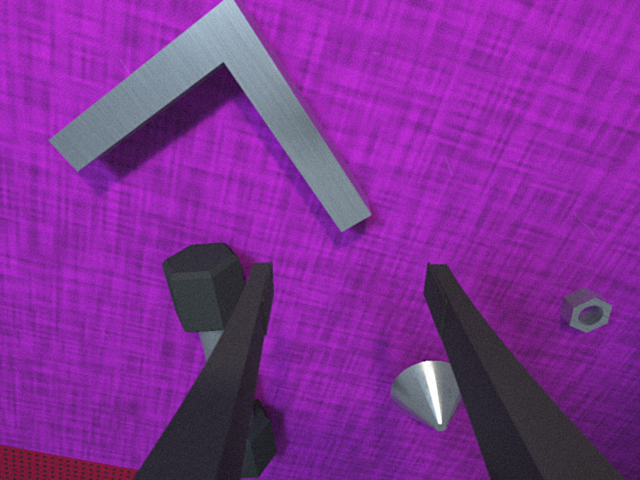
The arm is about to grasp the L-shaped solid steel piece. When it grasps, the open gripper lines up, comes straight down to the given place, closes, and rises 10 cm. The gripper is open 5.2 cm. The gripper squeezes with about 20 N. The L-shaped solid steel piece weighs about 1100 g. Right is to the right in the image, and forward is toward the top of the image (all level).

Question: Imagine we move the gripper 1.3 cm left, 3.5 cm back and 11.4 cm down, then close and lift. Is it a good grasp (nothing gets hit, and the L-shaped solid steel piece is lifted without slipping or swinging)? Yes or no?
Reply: No
